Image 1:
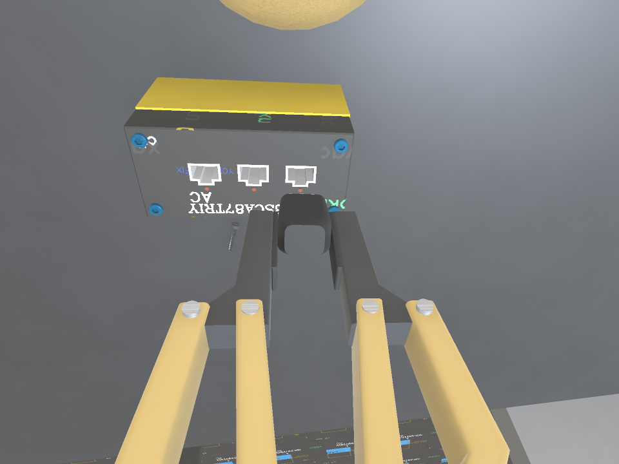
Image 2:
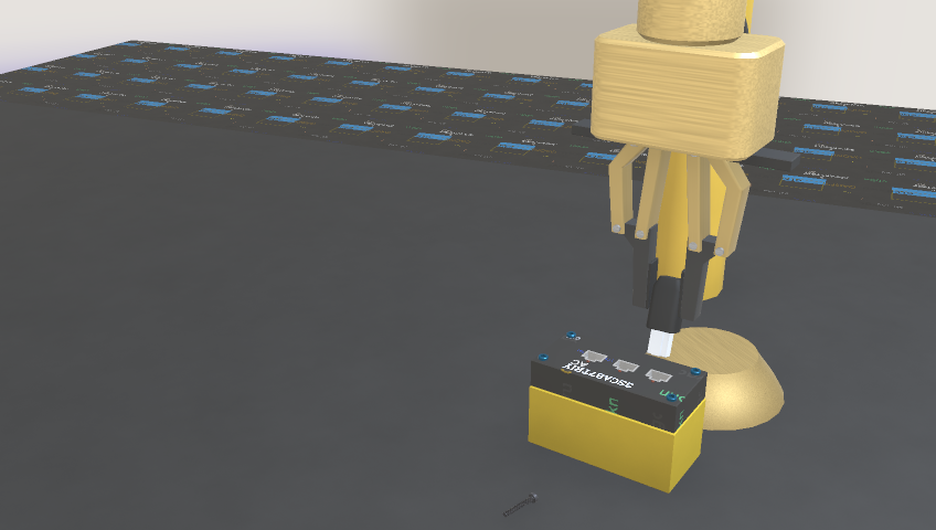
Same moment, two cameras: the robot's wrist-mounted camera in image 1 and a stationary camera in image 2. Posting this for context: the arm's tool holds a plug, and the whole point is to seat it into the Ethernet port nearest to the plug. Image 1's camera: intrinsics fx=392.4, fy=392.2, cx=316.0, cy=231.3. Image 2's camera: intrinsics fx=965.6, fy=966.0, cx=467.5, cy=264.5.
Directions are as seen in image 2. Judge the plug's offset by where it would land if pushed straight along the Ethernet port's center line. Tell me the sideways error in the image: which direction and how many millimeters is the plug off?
Left, 1.2 mm

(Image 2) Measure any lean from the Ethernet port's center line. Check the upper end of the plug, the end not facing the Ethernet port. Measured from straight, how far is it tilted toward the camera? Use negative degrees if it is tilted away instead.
-18°

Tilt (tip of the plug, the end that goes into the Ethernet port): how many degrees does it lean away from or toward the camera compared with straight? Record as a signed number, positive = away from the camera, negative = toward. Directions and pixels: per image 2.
-18°

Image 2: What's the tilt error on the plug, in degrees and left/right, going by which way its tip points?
5° left

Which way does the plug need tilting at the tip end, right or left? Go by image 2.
Right

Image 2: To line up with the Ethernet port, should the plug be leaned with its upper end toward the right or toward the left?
Its upper end should be leaned toward the left.

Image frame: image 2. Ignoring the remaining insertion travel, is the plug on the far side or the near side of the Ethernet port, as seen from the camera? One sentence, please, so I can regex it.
It is on the near side.
